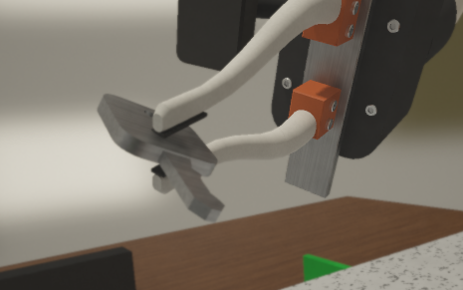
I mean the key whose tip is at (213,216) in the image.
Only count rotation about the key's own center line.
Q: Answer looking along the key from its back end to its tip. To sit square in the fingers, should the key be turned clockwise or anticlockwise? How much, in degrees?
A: 26° clockwise
